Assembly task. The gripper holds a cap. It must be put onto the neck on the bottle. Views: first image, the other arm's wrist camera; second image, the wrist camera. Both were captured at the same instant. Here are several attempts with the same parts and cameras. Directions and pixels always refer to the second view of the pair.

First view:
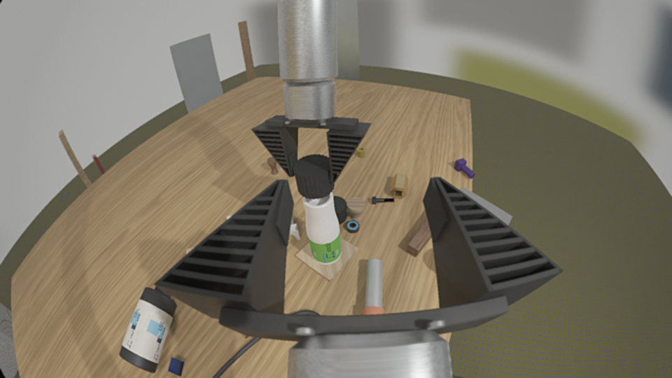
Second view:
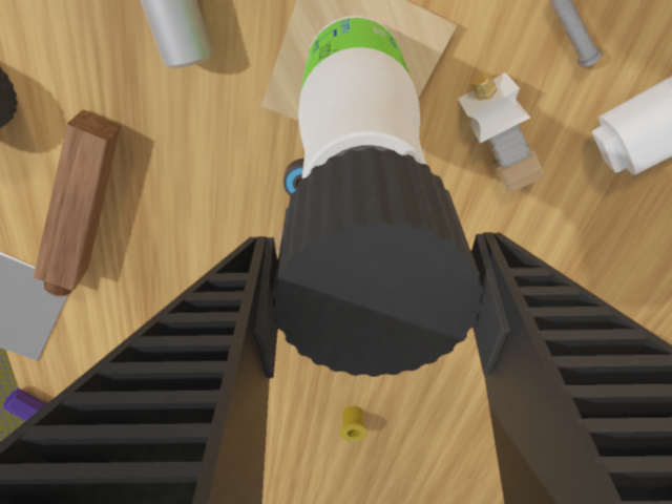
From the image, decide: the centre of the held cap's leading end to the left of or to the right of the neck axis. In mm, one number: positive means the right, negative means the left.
0.0

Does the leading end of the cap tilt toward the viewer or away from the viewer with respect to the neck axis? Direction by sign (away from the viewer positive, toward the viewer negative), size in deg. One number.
0

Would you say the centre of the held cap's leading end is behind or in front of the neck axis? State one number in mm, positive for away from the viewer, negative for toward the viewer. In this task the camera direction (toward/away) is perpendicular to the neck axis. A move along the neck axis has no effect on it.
0.0

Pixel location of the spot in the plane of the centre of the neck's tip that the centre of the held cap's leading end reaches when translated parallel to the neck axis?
(366, 194)

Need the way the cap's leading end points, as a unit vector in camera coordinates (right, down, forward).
[0.00, -0.60, 0.80]

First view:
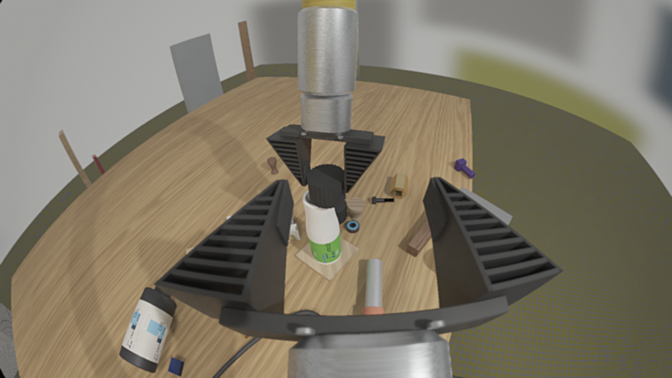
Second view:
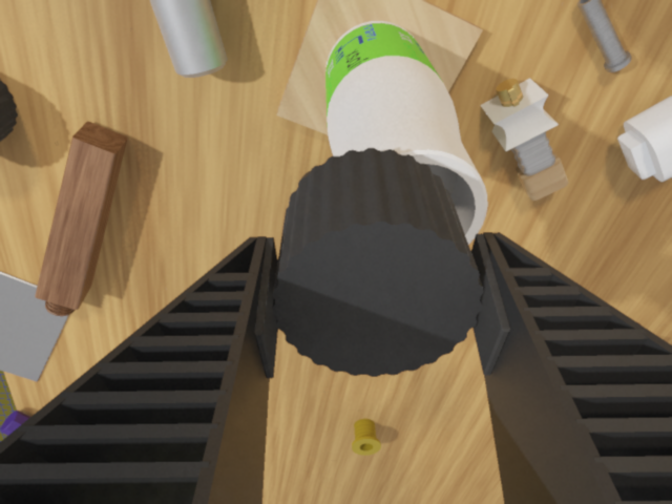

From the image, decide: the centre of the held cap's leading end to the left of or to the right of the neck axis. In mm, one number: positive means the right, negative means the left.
-11.8

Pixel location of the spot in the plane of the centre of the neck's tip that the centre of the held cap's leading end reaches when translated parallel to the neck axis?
(368, 218)

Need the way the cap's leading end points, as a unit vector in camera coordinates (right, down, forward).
[0.00, -0.60, 0.80]
